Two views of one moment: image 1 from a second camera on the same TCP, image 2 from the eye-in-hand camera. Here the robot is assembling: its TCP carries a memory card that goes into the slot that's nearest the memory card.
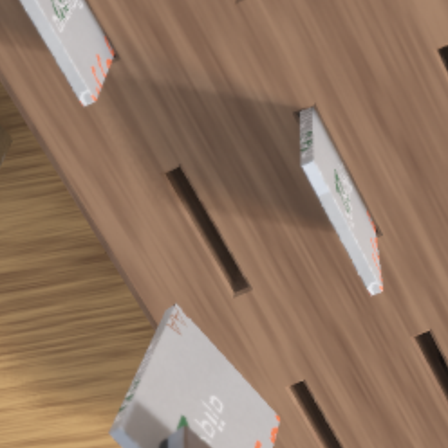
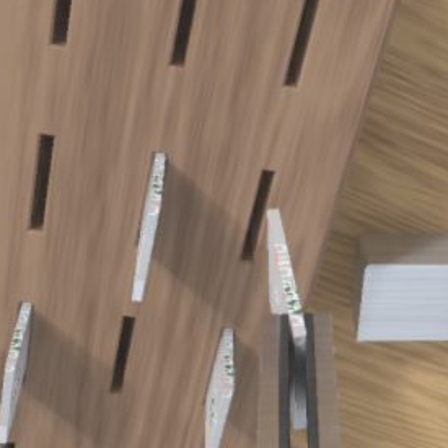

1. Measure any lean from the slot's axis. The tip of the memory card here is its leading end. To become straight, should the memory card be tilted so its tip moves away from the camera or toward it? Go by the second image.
It should be tilted so its tip moves away from the camera.
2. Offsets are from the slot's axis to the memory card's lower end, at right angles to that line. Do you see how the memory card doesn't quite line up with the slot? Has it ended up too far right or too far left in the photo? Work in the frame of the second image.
It's ended up too far right.
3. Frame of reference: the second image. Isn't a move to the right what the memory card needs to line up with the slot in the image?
No
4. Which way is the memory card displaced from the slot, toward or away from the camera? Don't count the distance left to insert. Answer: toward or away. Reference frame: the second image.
toward
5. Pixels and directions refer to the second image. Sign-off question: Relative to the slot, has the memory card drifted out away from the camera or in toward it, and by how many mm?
In toward the camera, 9.0 mm
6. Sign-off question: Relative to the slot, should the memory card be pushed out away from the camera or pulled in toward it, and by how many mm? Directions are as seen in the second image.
Out away from the camera, 9.0 mm
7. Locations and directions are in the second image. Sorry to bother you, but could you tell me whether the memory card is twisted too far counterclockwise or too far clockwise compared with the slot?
Counterclockwise
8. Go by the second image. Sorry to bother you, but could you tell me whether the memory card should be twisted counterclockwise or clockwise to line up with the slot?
Clockwise
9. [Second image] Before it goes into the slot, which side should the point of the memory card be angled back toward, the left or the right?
It should be angled back toward the right.
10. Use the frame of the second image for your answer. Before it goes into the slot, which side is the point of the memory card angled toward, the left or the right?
It's angled toward the left.
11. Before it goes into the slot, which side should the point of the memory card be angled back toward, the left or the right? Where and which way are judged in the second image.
It should be angled back toward the right.
